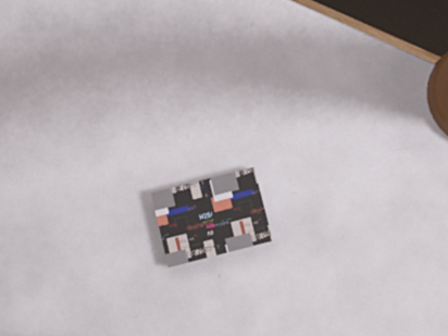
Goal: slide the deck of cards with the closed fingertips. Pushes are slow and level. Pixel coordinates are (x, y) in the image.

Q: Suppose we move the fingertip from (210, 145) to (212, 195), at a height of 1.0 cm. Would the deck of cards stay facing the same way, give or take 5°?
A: Yes.
